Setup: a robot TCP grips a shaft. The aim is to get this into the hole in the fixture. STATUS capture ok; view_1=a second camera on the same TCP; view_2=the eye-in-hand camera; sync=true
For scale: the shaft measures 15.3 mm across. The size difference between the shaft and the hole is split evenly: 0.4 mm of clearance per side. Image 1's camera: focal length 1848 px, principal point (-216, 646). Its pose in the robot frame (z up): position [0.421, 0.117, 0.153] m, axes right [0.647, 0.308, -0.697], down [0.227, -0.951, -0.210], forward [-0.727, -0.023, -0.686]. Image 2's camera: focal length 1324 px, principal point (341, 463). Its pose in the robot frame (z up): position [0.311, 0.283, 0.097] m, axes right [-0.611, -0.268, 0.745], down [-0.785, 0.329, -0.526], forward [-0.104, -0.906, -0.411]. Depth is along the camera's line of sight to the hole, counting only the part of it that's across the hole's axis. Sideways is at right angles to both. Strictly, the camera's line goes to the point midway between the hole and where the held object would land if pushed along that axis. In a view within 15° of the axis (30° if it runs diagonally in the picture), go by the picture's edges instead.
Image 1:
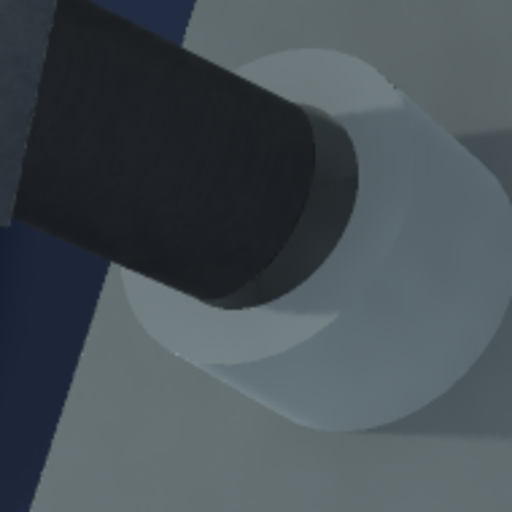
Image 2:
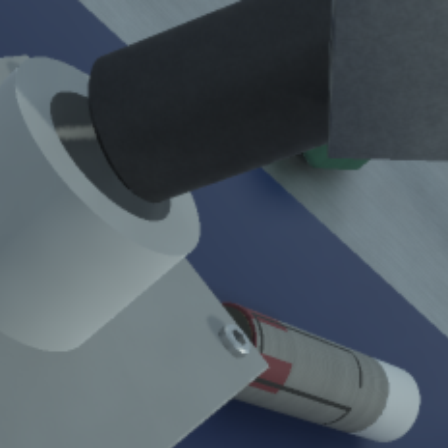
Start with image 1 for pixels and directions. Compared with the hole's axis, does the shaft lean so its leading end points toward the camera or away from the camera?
toward

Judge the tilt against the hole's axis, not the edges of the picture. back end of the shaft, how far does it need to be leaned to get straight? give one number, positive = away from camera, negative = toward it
-18°

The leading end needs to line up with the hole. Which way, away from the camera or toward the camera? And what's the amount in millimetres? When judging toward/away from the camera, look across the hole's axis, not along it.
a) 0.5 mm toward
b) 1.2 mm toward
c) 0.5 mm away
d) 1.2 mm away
d

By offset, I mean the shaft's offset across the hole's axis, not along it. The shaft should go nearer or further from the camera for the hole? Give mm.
Further, 1.2 mm.

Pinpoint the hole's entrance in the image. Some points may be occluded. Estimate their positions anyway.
(258, 206)

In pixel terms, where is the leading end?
(248, 204)

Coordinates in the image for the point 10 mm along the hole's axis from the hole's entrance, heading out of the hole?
(185, 153)

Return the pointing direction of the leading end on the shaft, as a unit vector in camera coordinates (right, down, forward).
[0.88, 0.27, 0.40]

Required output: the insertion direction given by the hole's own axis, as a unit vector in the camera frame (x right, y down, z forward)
[0.70, 0.21, 0.69]

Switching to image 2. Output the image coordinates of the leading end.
(126, 132)

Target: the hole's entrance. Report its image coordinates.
(112, 156)

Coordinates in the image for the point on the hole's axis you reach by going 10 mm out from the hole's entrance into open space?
(180, 93)

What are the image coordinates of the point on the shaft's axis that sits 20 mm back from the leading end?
(303, 65)

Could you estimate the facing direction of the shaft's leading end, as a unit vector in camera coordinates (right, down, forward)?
[-0.91, 0.23, 0.35]

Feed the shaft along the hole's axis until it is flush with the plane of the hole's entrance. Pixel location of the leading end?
(109, 147)

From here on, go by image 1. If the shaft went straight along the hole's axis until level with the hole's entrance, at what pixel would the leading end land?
(266, 217)
